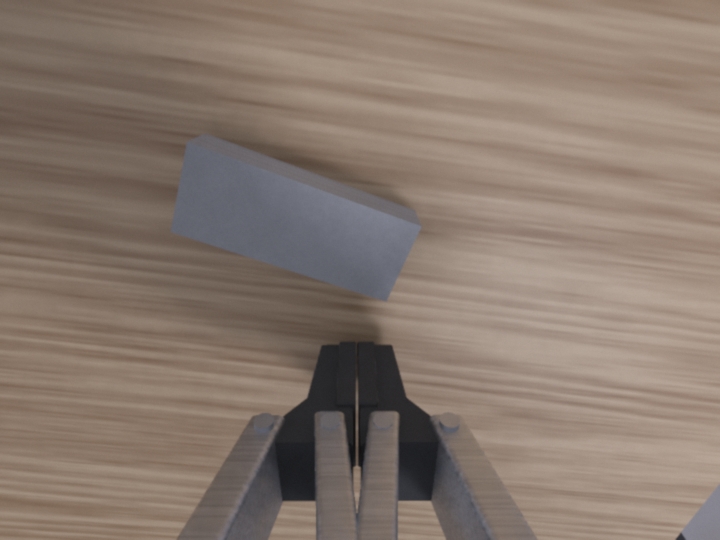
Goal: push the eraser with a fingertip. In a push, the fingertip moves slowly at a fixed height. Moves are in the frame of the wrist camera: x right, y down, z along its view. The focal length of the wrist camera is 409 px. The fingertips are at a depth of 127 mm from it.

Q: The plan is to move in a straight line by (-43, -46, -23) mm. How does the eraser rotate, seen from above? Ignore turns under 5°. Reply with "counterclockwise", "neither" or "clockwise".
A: clockwise

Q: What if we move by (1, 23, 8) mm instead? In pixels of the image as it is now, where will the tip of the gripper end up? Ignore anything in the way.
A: (360, 435)
